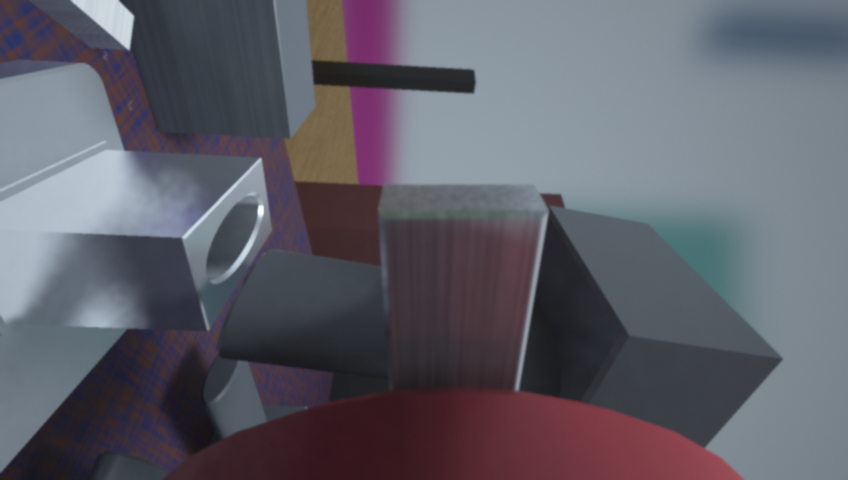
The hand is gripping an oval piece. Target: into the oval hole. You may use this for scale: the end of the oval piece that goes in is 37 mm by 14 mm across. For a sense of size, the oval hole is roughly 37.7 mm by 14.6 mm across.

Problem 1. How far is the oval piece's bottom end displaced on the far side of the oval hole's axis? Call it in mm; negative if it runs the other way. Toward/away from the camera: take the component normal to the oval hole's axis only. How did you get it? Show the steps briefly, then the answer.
Tip at (246, 295), oval hole at (238, 233)
Gap along the axis ≈ 8.3 mm
Pushed straight in, it lands at (210, 294)
Its miss has a component of 23.3 px towards the camera
Scale that way ≈ 1.72 px/mm
Offset = 23.3 / 1.72 = 13.5 mm
Answer: -13.5

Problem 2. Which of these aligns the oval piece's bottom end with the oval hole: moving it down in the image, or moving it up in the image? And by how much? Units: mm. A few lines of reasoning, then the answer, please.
Tip at (246, 295), oval hole at (238, 233)
Gap along the axis ≈ 8.3 mm
Pushed straight in, it lands at (210, 294)
Its miss has a component of 61.6 px down in the image
Scale that way ≈ 3.95 px/mm
Offset = 61.6 / 3.95 = 15.6 mm
Answer: up, 15.6 mm

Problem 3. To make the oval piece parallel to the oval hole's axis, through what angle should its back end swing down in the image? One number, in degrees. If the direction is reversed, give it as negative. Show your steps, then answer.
Tip at (246, 295)
50 mm back along its center line: (451, 325)
If it were straight, that would be at (456, 304)
The difference has a component of 23.4 px down in the image
At about 4.11 px/mm, that's 23.4 / 4.11 = 5.7 mm
Its back end leans asin(5.7 / 50) = 7° that way, so its tip points up in the image
Answer: -7

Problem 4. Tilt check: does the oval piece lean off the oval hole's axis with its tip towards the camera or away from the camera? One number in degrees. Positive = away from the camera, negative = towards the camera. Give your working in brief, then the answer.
If it were straight, the oval piece would be seen about 69° from end-on
It's seen about 75° from end-on
Its back end leans 75 - 69 = 6° away from the camera, so its tip points towards the camera
Answer: -6

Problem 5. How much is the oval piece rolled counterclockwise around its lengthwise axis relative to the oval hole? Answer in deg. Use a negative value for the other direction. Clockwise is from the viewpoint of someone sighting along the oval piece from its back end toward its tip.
0
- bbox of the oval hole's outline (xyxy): [208, 195, 261, 279]
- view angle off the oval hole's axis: 68°
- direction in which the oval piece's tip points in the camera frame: [-0.98, -0.16, -0.11]
